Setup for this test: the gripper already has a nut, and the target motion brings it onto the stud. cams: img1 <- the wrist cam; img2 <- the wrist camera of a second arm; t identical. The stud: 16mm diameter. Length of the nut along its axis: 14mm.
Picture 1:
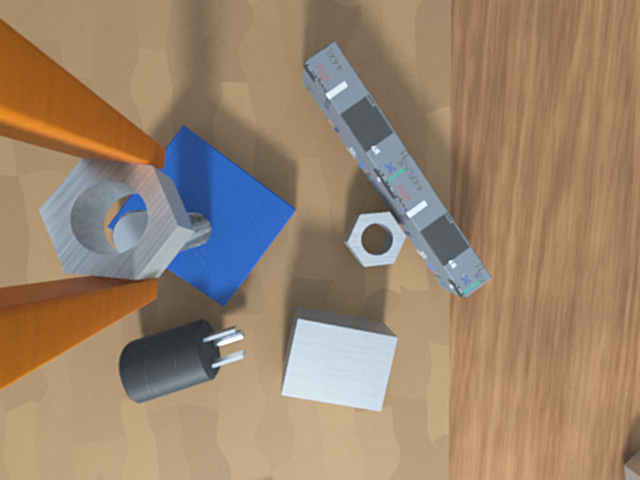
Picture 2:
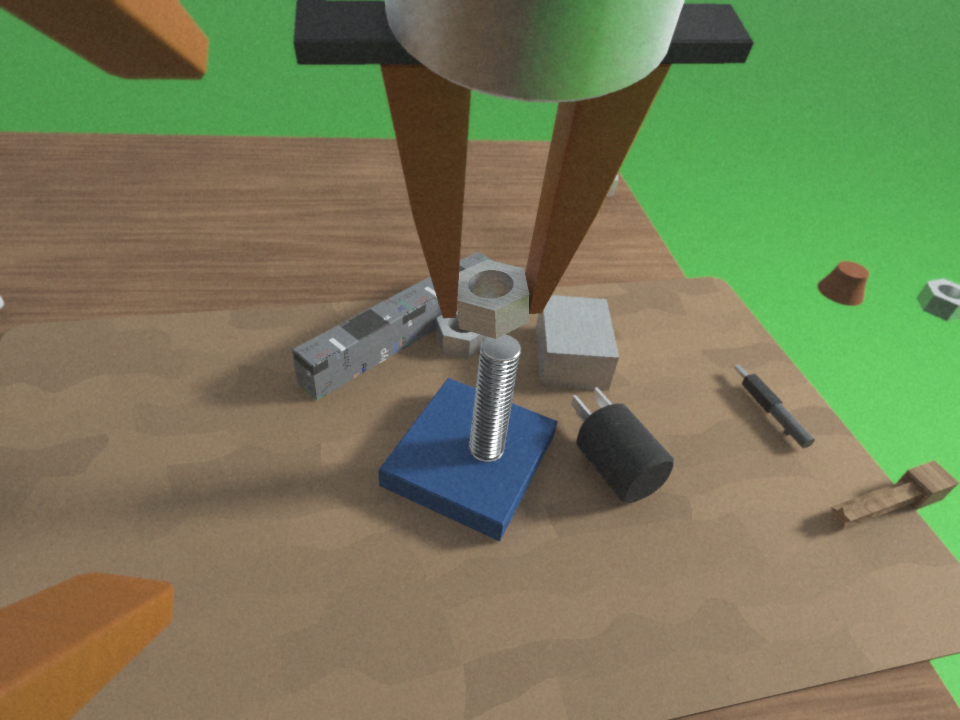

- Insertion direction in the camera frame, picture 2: [-0.08, 0.73, 0.68]
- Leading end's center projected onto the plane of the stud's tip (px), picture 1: (155, 224)

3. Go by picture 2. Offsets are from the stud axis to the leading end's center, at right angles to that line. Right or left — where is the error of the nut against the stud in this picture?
Left

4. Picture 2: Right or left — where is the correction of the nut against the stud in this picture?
Right
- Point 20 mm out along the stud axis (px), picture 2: (506, 304)
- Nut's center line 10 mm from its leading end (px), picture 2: (491, 291)
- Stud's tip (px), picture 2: (500, 346)
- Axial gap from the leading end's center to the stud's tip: 12.8 mm

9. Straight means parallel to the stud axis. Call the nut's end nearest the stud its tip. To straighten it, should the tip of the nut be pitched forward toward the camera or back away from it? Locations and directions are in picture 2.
The tip should be pitched forward toward the camera.

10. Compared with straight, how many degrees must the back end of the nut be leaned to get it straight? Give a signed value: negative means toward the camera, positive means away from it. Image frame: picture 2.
+3°
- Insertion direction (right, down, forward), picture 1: [-0.09, -0.06, 0.99]
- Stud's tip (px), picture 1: (138, 236)

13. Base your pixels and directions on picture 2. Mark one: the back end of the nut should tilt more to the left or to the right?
right

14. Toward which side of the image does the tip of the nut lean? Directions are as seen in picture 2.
Right
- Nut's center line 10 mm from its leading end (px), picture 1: (117, 220)
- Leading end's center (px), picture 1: (136, 224)
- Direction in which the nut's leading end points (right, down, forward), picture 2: [0.05, 0.70, 0.71]
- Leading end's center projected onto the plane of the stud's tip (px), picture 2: (488, 338)
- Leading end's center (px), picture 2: (492, 312)
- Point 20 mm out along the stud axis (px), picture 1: (103, 241)

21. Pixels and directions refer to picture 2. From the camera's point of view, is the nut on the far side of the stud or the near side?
The far side

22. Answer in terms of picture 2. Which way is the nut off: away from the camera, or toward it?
away
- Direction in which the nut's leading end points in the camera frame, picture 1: [-0.08, 0.07, 0.99]

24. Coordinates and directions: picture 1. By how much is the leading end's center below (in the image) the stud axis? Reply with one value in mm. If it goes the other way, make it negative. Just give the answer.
-3.3

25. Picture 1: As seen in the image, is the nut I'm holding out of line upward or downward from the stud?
upward

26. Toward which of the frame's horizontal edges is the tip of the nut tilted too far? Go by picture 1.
Toward the bottom edge

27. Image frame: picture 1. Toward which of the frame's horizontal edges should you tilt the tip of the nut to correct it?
Toward the top edge
